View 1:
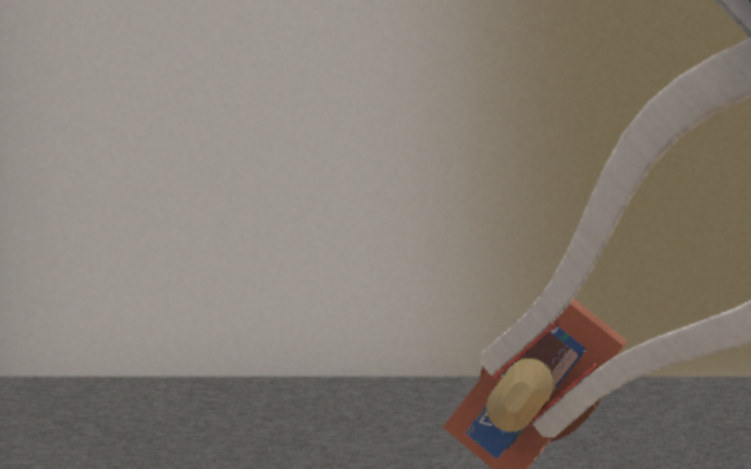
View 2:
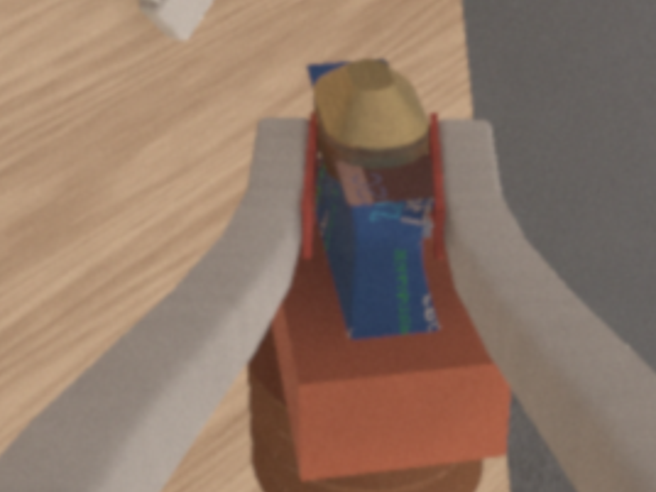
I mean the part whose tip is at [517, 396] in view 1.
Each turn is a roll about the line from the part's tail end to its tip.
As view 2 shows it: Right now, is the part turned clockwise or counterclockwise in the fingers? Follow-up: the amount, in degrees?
11 degrees counterclockwise

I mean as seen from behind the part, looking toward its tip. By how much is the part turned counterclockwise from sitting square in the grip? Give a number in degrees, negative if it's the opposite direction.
-11

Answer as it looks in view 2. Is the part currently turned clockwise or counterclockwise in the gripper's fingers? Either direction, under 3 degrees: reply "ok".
counterclockwise
